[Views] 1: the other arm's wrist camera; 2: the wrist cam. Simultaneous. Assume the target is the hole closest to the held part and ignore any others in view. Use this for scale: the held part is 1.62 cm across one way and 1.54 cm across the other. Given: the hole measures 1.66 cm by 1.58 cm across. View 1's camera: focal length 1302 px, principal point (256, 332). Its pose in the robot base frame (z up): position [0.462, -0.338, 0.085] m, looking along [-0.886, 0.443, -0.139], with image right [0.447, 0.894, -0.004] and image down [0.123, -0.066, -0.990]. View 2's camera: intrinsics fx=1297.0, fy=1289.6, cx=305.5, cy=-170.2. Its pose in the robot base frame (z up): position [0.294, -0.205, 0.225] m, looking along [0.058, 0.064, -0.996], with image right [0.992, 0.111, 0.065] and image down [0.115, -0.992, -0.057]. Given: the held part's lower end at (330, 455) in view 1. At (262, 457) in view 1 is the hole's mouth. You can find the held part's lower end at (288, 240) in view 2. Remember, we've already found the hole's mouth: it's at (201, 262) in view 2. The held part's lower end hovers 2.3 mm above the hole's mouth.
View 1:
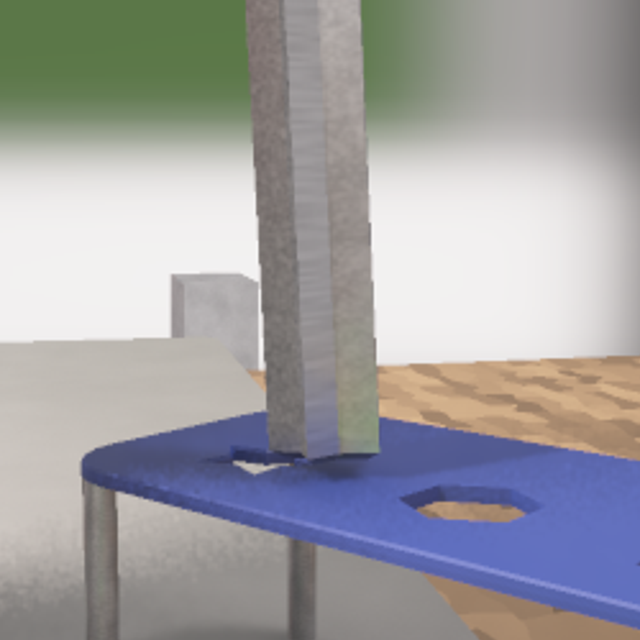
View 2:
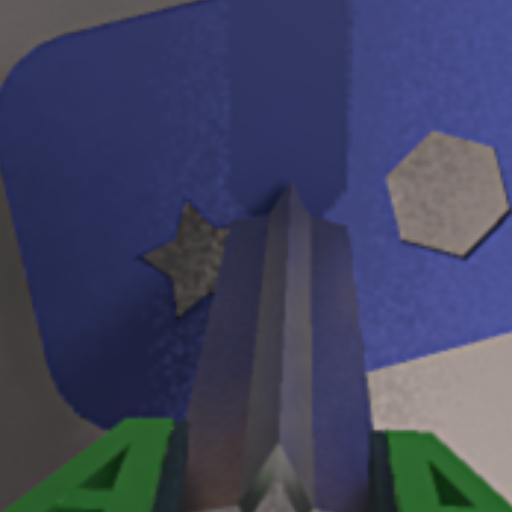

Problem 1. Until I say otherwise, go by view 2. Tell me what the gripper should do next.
Tilt the held part's rear end 4° right, pivoting on its tip. Turn it 17° counterclockwise, as seen from its rear end. Shift the held part 12 mm left and 3 mm toward the bottom of the picture. Then slide it straight in.
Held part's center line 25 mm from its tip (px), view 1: (321, 275)
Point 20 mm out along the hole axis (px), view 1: (262, 321)
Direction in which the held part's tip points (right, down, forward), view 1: [0.05, 0.99, 0.09]
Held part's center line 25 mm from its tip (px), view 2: (285, 298)
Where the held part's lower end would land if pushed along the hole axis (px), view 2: (287, 236)
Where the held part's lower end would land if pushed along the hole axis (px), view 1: (330, 471)

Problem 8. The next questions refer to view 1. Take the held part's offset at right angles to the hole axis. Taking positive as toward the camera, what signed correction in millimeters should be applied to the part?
-8 mm

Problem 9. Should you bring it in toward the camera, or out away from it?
Out away from it
